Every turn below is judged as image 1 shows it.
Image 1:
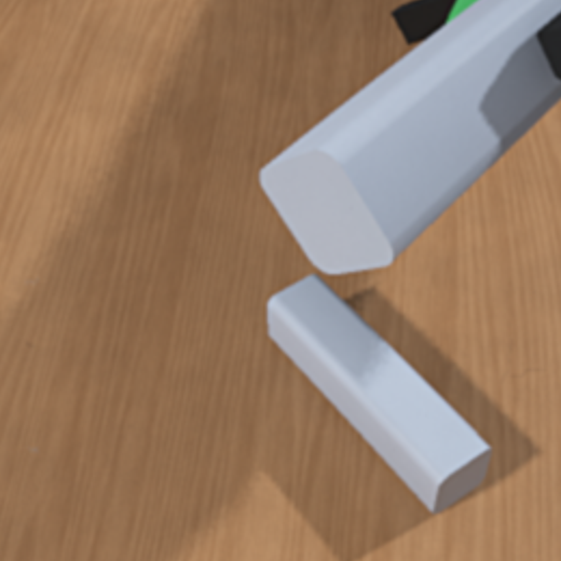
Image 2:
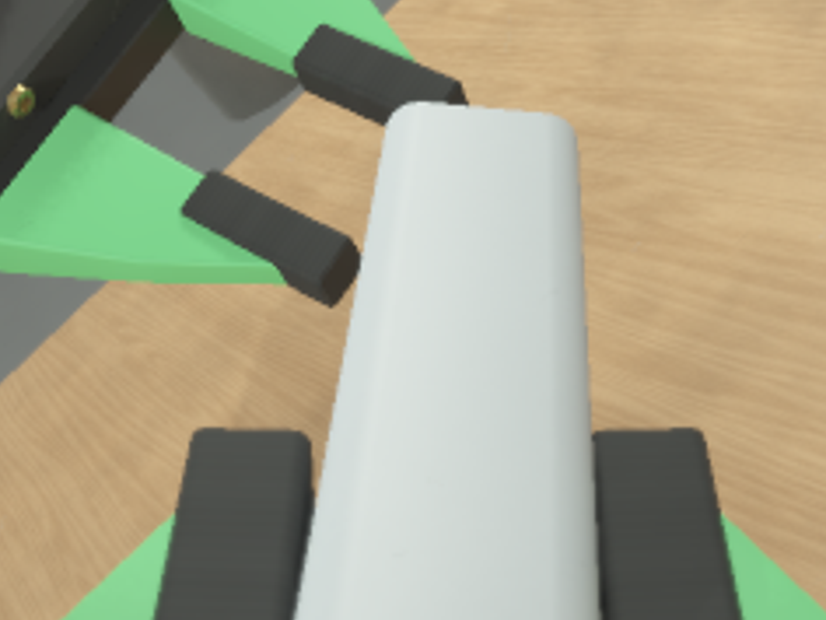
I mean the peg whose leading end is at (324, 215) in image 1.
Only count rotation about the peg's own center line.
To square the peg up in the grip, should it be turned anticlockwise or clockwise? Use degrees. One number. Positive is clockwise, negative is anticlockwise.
5
